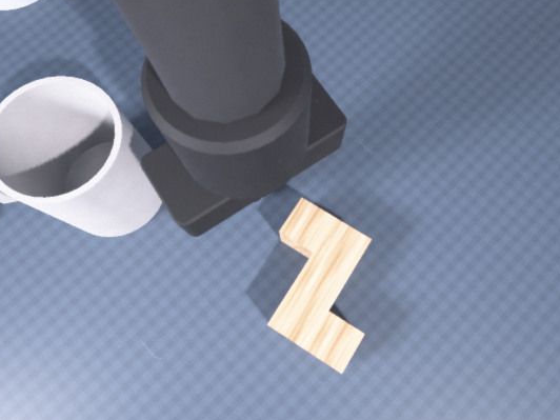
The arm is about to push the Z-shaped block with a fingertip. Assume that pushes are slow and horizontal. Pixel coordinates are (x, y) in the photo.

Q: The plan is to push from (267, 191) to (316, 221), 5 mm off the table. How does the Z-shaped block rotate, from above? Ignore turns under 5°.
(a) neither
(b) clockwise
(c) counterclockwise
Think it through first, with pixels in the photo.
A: In the photo, it goes mostly right.
The center of mass is at (319, 283).
The push's line passes above the center of mass.
Pushing right, above the center of mass, turns it clockwise.
Answer: b
